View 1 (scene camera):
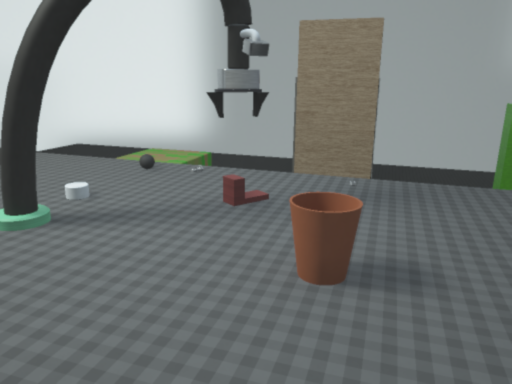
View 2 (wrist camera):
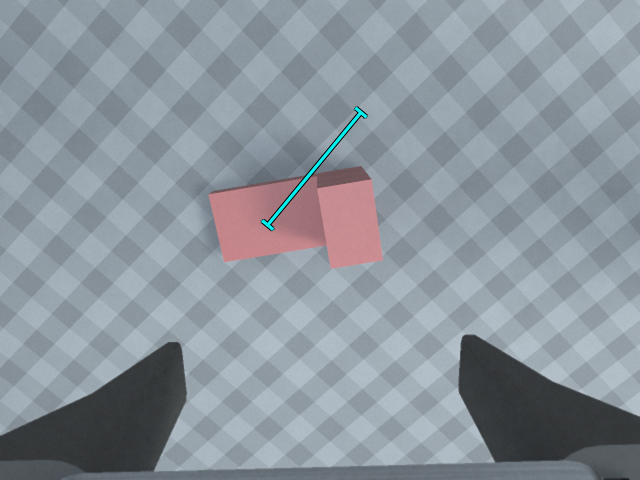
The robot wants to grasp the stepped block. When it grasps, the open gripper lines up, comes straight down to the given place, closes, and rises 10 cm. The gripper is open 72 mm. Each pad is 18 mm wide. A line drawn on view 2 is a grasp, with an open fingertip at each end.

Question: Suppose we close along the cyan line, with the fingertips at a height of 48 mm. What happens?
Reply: A finger catches its edge, and pushes it aside.
